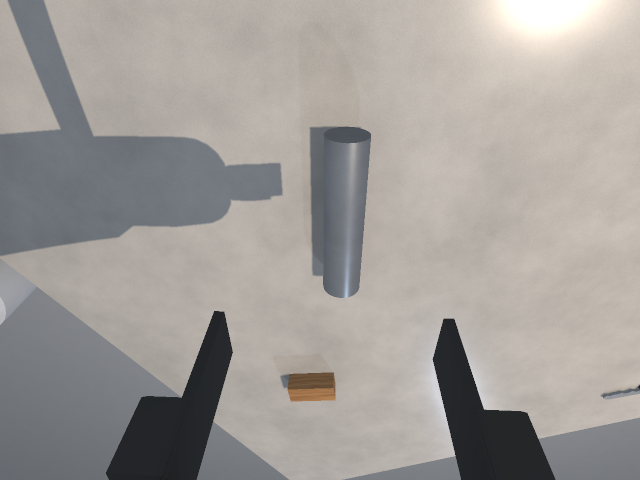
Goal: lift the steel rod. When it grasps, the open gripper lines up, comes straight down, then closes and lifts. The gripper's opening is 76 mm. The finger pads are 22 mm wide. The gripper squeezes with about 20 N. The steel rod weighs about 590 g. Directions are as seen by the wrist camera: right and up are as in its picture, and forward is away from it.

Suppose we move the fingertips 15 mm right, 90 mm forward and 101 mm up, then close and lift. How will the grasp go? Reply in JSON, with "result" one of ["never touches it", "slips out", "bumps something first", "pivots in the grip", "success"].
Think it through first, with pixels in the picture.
Open fingertips: (289, 129) and (416, 130)
Their height above the table: 11 mm
Way in: clear.
The fingers overlap it by 17 mm from their tips.
Width at the pads: 28 mm
Once gripped, the pads press on it head-on.
Weight: about 590 g
Center of mass: (343, 219), 58 mm horizontally from the middle of where it's gripped
That's more twist than the pads can resist.
Answer: {"result": "pivots in the grip"}

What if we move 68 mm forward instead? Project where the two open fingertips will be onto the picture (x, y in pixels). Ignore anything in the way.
(259, 301) and (398, 305)

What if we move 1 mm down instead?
(229, 334) and (437, 341)

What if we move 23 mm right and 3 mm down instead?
(292, 339) and (501, 346)

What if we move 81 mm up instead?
(229, 111) and (437, 113)
